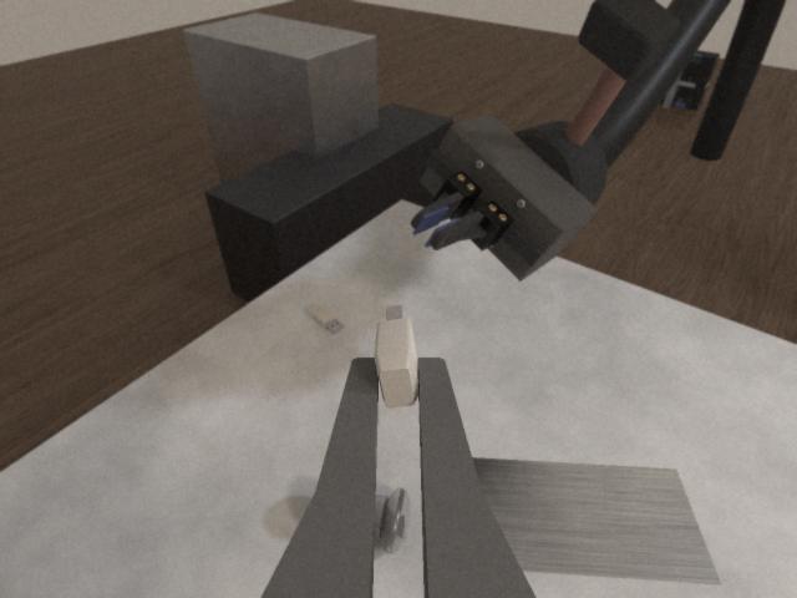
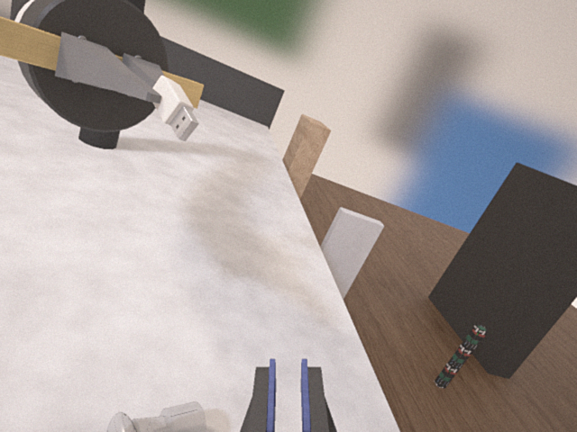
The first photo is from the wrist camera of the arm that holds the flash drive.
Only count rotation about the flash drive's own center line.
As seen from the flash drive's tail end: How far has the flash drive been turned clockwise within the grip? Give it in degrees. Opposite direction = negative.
-9
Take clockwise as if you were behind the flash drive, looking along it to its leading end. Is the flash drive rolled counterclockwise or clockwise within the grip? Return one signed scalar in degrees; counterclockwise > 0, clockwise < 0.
9
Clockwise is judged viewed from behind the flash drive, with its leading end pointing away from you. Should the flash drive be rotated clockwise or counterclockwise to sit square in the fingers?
clockwise
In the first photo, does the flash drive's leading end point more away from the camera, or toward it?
away
